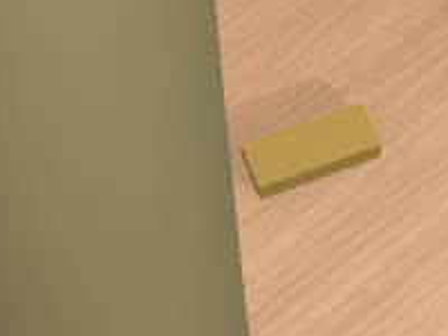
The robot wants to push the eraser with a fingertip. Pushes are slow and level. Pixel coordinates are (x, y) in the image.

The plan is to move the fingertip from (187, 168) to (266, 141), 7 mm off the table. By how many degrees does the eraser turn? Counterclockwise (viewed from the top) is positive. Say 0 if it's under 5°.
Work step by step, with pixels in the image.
In the image, it goes mostly right.
The center of mass is at (311, 150).
The push's line passes above the center of mass.
Pushing right, above the center of mass, turns it clockwise.
Answer: -11
